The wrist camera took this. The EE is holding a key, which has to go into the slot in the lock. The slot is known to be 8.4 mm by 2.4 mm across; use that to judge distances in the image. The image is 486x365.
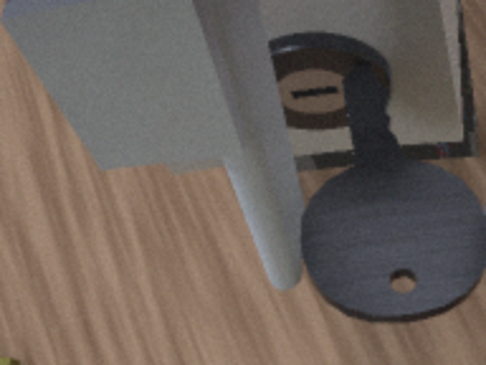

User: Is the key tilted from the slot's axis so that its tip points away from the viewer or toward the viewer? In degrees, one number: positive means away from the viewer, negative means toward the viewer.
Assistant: +7
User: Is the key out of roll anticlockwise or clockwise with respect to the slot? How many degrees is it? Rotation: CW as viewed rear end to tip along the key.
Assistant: clockwise, 9°
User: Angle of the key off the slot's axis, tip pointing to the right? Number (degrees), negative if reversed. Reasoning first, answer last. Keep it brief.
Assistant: Tip at (363, 69)
30 mm back along its center line: (389, 206)
If it were straight, that would be at (361, 218)
The difference has a component of 26.8 px to the right
At about 6.58 px/mm, that's 26.8 / 6.58 = 4.1 mm
Its rear end leans asin(4.1 / 30) = 8° that way, so its tip points to the left
=> -8
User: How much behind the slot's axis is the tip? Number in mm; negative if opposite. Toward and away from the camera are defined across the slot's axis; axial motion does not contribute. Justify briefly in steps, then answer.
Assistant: Tip at (363, 69), slot at (314, 92)
Gap along the axis ≈ 0.4 mm
Pushed straight in, it lands at (363, 67)
Its miss has a component of 25.5 px toward the viewer
Scale that way ≈ 3.27 px/mm
Offset = 25.5 / 3.27 = 7.8 mm
=> -7.8
